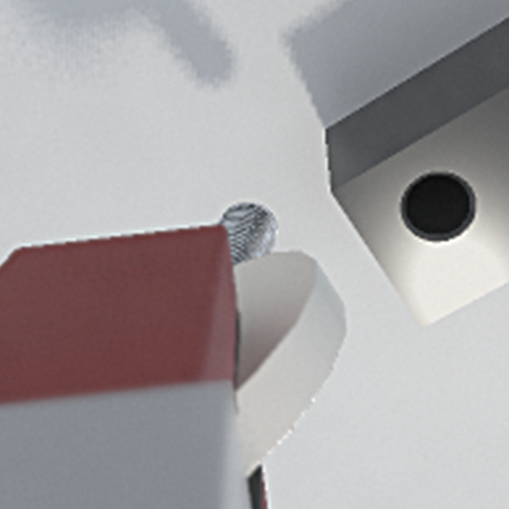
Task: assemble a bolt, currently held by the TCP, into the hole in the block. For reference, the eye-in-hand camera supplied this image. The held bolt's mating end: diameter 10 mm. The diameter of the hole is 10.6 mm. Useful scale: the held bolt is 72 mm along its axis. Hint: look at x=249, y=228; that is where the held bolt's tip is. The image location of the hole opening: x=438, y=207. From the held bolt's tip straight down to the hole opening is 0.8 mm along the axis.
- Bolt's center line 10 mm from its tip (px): x=236, y=252
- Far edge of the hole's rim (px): x=441, y=237
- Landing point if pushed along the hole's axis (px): x=250, y=226
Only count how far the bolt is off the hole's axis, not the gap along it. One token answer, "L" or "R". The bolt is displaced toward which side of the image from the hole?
L
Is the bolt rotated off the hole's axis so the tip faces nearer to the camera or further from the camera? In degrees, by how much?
2 deg further
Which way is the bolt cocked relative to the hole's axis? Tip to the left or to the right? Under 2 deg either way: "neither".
Right
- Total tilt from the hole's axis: 8 deg
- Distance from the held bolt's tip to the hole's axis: 31 mm
